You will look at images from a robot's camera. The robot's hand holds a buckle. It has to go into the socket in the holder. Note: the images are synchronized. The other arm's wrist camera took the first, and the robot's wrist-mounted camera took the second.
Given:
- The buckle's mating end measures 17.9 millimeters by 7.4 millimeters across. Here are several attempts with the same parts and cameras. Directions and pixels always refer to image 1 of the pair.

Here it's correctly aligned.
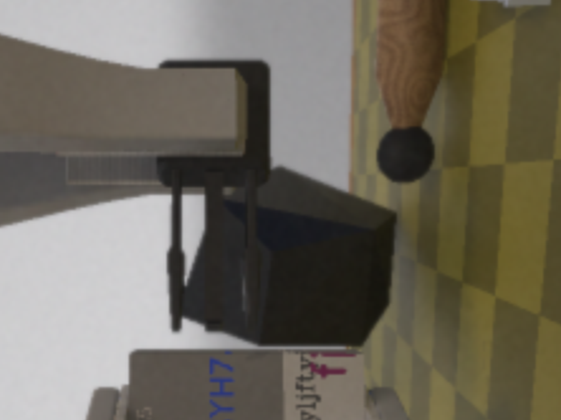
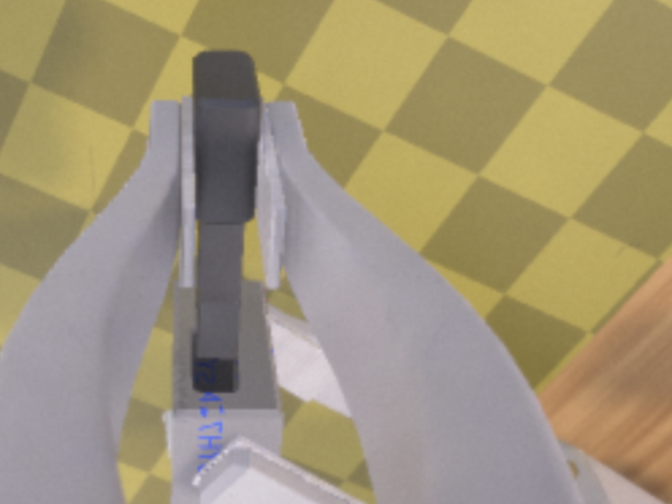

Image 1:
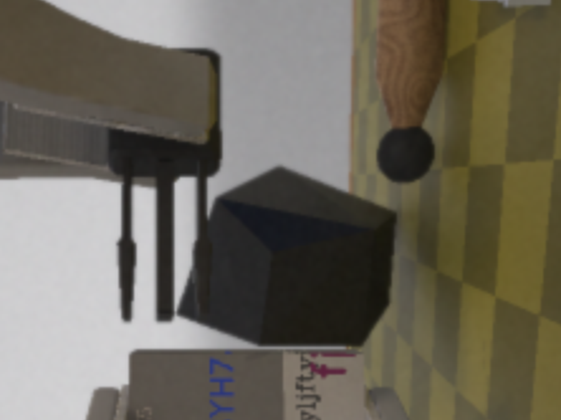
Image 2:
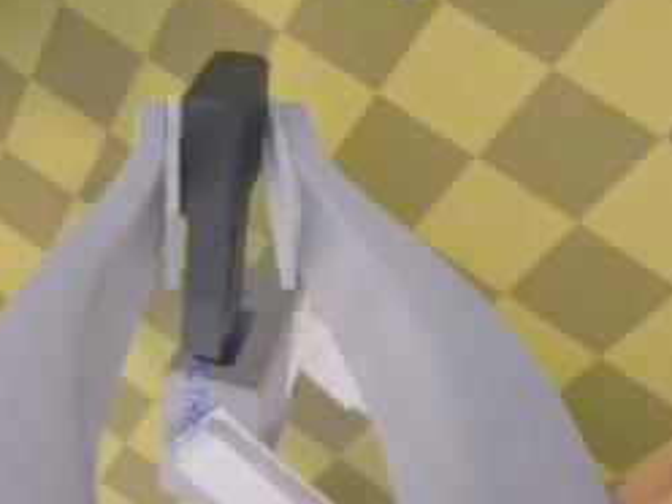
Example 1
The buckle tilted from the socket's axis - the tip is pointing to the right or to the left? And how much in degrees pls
0°
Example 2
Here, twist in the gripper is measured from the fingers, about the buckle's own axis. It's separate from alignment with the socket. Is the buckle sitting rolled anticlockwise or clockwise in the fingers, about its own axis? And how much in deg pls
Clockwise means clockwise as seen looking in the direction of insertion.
17° clockwise
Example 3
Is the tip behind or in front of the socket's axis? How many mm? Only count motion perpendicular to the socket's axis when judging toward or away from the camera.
0.2 mm behind
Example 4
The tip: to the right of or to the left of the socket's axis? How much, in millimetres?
9.4 mm left
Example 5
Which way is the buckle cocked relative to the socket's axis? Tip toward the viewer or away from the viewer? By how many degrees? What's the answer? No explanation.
1° away
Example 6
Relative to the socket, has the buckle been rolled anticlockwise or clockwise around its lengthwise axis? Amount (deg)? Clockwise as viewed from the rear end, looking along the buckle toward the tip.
3° anticlockwise
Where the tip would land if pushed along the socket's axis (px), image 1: x=164, y=362

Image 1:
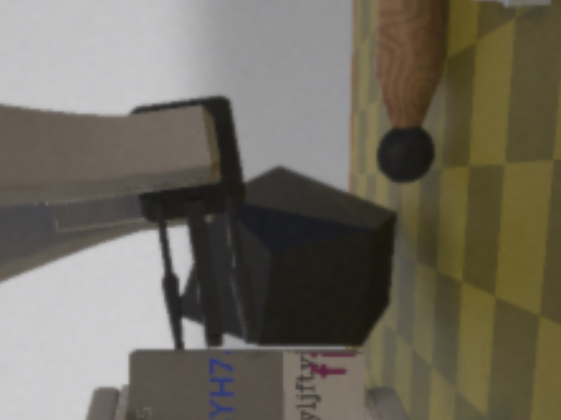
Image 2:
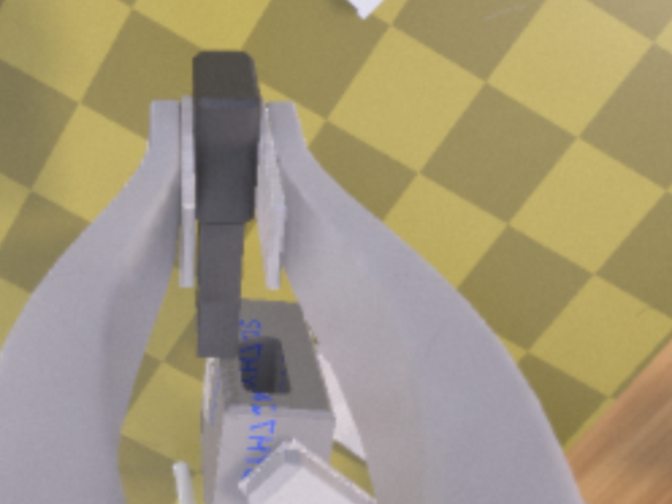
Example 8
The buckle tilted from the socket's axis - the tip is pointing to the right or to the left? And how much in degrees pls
8° right
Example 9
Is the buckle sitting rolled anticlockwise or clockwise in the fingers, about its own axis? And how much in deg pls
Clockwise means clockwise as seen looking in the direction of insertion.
0°
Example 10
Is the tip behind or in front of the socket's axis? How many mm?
9.6 mm behind
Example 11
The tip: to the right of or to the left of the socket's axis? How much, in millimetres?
0.3 mm right
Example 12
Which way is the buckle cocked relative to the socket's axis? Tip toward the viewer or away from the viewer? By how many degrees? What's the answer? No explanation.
4° toward
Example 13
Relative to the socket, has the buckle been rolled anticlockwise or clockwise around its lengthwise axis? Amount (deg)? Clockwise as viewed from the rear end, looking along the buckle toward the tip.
0°
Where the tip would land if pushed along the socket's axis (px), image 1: x=215, y=373

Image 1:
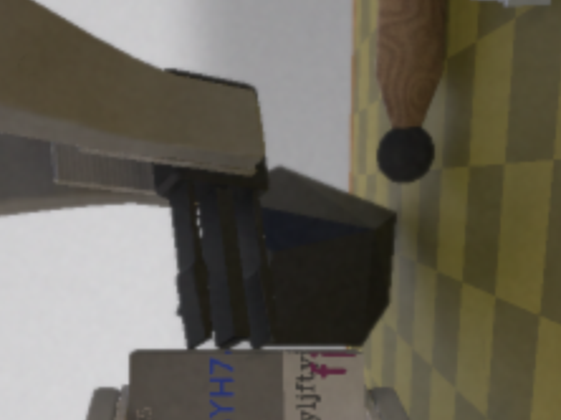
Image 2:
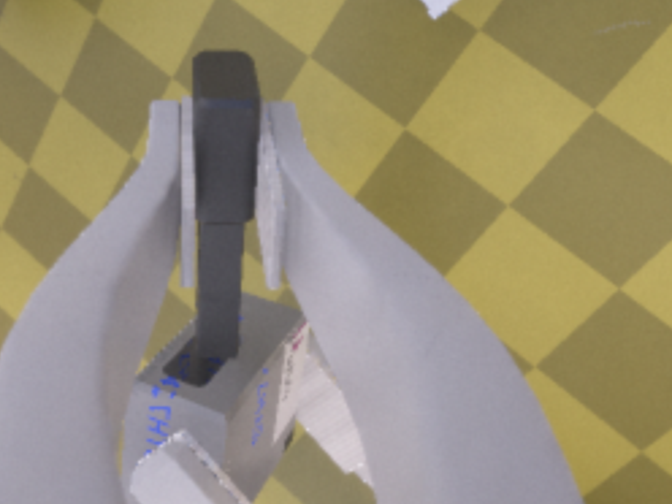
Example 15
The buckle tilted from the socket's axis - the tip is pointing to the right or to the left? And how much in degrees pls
7° right
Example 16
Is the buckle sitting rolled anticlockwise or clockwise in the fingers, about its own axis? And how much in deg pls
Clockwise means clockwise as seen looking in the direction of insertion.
0°
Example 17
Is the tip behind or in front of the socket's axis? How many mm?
0.1 mm in front
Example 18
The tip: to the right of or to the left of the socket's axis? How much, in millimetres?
3.6 mm right
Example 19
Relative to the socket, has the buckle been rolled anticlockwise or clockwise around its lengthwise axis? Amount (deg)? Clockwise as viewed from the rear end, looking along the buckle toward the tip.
28° anticlockwise
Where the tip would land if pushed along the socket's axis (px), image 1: x=233, y=362

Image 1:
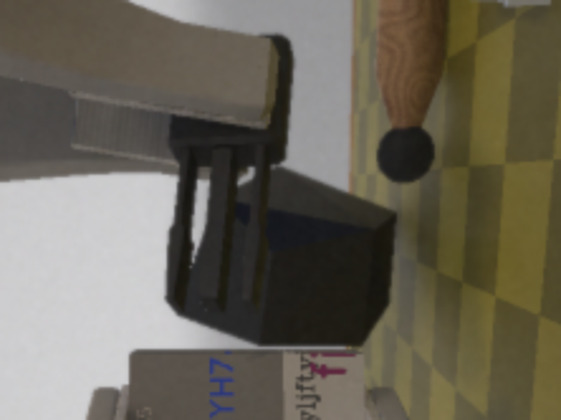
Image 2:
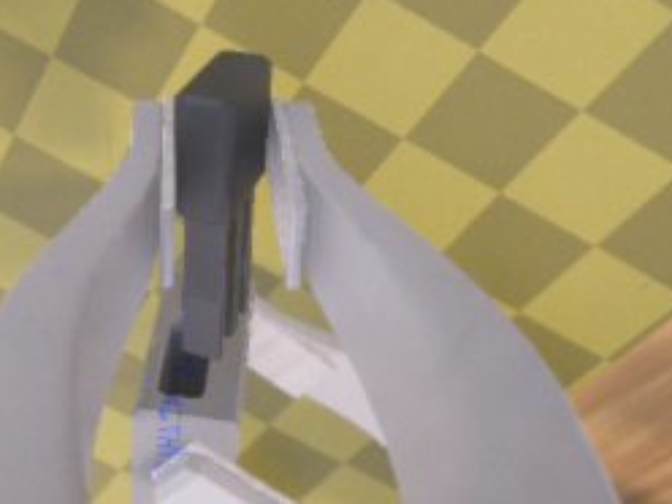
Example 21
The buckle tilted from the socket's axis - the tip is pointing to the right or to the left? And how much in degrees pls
5° left
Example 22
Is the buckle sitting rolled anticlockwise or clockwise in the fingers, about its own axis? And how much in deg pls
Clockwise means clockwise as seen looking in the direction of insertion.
22° clockwise
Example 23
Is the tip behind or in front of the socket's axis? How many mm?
5.2 mm in front
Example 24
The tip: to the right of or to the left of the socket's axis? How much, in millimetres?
0.3 mm left
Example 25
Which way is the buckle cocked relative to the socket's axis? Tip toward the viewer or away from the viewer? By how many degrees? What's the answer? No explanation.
2° toward
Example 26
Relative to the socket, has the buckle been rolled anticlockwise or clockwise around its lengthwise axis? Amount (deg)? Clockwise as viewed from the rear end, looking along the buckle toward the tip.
14° clockwise
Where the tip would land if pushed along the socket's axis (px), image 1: x=212, y=356
